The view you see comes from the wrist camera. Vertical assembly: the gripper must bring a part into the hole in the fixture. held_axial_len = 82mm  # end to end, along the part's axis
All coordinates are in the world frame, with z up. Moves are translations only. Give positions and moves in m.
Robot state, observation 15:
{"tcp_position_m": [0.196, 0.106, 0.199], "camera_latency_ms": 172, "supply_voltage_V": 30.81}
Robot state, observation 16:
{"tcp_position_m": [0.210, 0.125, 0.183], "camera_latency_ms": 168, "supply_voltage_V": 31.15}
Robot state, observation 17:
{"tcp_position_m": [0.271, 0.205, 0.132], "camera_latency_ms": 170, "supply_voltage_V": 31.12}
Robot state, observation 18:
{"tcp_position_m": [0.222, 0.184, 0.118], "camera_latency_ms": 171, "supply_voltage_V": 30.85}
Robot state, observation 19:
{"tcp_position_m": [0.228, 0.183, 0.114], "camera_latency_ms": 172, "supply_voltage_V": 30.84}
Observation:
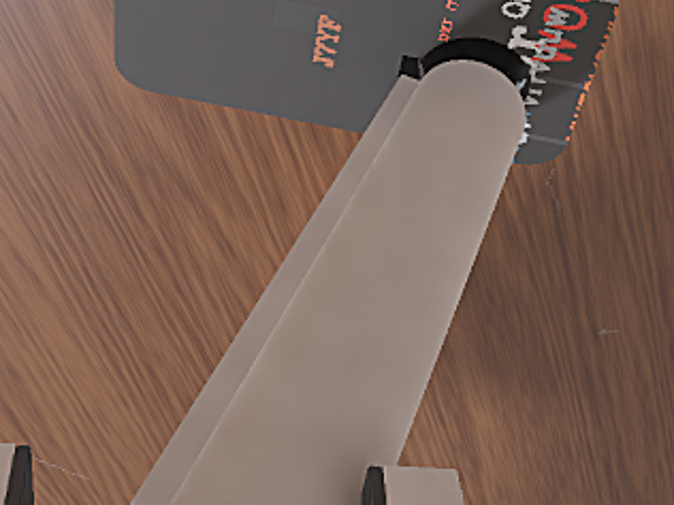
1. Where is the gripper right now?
[0.228, 0.183, 0.114]

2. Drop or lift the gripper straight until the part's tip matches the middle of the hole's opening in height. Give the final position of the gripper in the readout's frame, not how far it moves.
[0.228, 0.183, 0.111]

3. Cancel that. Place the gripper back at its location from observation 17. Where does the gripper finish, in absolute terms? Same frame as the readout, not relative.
[0.271, 0.205, 0.132]
